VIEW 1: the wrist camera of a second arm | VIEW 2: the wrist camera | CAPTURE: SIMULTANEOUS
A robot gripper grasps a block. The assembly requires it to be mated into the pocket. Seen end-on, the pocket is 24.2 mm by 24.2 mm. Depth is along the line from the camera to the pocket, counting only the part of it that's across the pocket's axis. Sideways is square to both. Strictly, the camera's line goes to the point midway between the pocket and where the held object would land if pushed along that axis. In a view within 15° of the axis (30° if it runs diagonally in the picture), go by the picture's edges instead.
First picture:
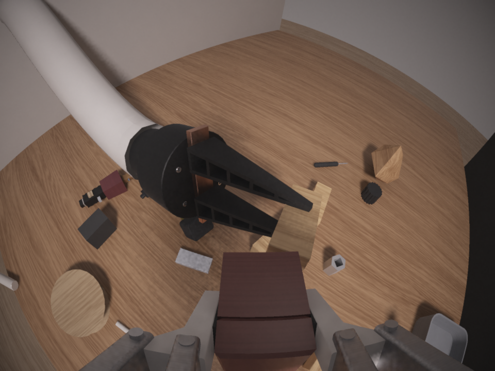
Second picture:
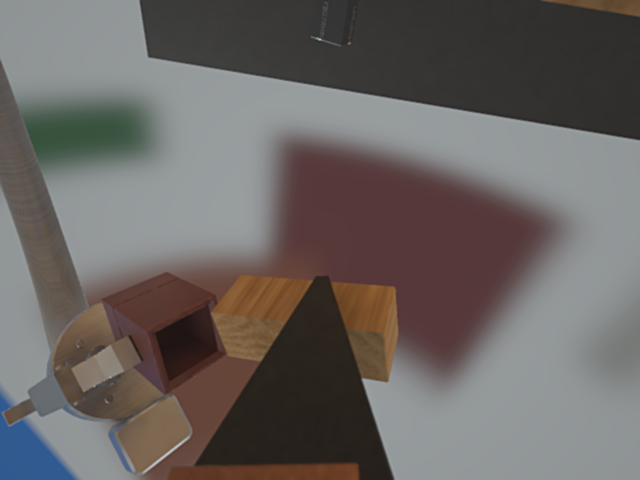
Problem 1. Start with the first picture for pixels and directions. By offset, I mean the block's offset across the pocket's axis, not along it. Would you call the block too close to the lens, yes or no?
No
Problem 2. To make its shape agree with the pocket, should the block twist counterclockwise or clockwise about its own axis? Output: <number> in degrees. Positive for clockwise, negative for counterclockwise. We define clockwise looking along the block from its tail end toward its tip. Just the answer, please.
10
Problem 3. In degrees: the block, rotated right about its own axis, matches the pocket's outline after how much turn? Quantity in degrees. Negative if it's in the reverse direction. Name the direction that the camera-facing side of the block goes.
-10
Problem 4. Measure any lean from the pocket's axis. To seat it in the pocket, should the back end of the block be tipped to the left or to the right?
left
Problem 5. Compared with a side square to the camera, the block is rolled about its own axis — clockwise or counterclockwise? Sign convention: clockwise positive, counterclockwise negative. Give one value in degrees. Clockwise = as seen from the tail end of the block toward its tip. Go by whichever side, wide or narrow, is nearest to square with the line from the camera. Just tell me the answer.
-5
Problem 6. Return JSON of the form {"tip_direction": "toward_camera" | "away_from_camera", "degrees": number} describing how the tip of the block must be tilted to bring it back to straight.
{"tip_direction": "away_from_camera", "degrees": 4}
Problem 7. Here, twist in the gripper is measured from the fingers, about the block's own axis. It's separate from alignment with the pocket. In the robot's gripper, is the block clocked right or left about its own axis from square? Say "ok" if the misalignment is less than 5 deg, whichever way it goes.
right
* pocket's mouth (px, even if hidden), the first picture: (259, 273)
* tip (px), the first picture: (283, 264)
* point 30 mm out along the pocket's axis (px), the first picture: (257, 229)
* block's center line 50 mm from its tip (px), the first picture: (300, 212)
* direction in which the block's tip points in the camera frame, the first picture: [-0.36, 0.49, -0.80]
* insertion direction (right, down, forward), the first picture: [0.00, 0.54, -0.84]
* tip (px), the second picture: (233, 314)
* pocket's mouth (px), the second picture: (191, 343)
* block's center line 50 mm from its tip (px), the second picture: (352, 328)
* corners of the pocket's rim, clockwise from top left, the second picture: (157, 334), (210, 305), (221, 352), (171, 384)
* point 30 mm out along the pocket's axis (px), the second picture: (236, 373)
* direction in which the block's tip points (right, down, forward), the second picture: [-0.94, -0.03, 0.35]
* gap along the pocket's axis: 13.4 mm
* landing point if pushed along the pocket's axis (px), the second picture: (214, 304)
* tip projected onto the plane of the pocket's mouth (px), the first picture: (286, 285)
